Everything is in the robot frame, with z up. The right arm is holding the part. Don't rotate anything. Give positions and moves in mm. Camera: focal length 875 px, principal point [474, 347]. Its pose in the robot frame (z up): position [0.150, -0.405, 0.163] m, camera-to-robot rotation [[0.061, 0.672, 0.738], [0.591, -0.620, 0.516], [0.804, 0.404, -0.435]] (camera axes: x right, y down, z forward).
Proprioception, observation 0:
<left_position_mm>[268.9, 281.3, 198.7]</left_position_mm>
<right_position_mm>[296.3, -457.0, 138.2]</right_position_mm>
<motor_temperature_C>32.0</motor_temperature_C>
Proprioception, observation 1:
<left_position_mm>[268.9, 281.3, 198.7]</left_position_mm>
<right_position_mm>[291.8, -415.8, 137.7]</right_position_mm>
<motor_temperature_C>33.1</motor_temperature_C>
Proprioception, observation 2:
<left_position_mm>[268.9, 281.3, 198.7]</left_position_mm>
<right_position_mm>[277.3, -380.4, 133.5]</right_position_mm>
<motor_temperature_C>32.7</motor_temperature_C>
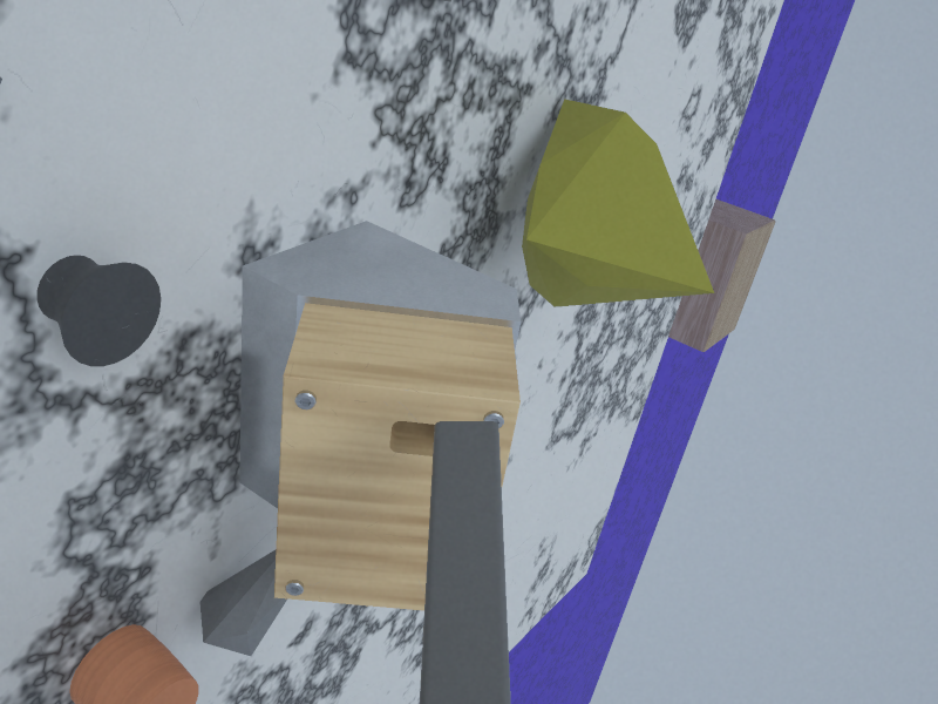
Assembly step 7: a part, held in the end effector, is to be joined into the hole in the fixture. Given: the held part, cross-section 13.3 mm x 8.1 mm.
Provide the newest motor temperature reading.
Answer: 32.7 C
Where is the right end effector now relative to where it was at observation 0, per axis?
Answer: [-19.0, 76.6, -4.7]
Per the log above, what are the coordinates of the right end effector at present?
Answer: [277.3, -380.4, 133.5]
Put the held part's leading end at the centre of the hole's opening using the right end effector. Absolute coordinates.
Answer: [300.1, -374.4, 113.6]
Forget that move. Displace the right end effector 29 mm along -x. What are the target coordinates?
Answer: [248.3, -380.4, 133.5]
